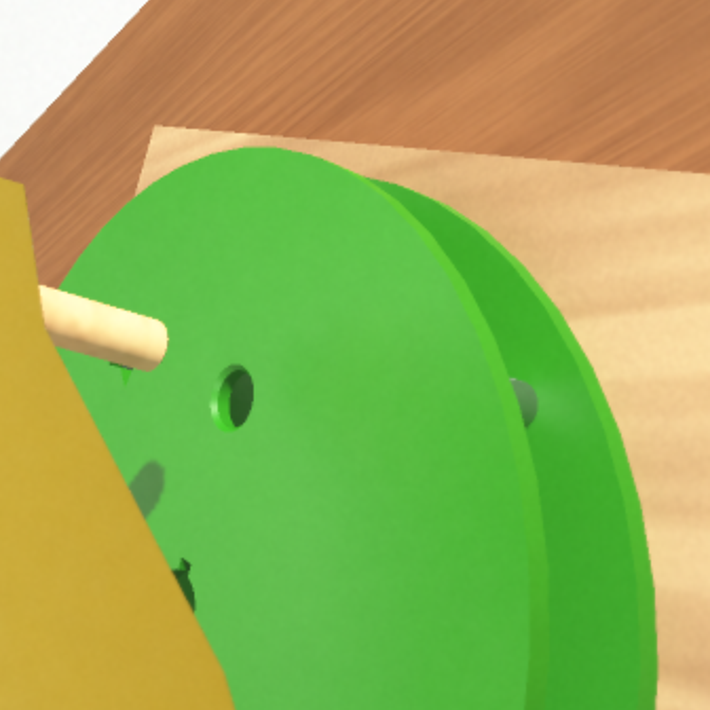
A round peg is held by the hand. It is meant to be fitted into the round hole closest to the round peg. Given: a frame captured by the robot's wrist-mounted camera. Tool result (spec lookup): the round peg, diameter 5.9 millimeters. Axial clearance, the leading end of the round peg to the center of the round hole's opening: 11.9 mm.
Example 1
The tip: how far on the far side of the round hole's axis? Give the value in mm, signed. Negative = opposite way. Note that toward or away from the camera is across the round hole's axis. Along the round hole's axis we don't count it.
0.1
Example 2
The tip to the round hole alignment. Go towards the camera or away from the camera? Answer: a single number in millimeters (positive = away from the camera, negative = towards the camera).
-0.1
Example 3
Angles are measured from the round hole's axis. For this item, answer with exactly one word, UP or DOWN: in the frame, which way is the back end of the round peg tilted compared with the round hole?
UP
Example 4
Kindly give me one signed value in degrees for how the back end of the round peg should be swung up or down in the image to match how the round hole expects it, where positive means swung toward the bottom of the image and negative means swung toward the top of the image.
+2°
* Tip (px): (153, 346)
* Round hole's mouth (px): (231, 398)
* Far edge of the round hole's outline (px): (214, 393)
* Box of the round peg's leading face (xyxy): [137, 321, 169, 371]
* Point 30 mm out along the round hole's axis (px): (6, 344)
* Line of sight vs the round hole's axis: 53°
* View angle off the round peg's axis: 55°
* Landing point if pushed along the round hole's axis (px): (237, 367)
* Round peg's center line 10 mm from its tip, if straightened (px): (78, 327)
